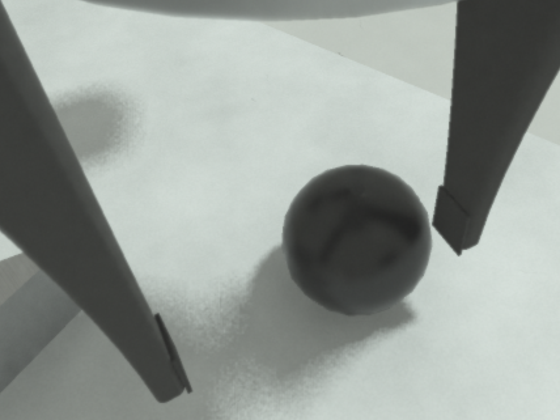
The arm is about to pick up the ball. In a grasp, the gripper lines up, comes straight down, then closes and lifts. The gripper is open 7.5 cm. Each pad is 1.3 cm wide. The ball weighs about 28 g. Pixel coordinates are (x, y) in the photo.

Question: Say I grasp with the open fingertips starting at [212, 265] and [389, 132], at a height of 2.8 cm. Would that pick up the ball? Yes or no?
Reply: No
